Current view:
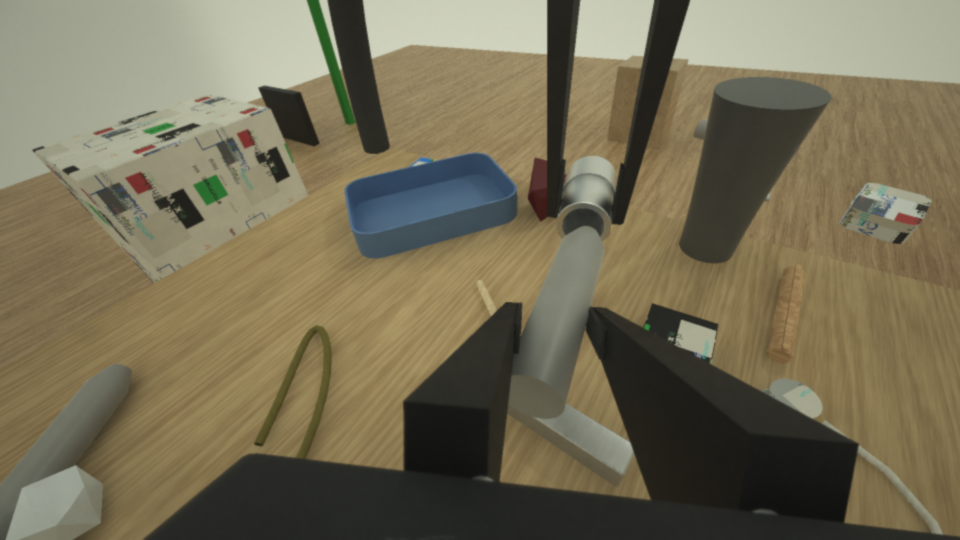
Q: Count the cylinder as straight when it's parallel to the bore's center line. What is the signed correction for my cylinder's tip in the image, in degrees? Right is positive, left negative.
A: -6°

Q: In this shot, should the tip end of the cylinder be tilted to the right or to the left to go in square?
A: It should be tilted to the left.

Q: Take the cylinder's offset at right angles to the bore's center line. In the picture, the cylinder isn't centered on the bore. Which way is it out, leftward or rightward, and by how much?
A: Rightward, 2.9 mm
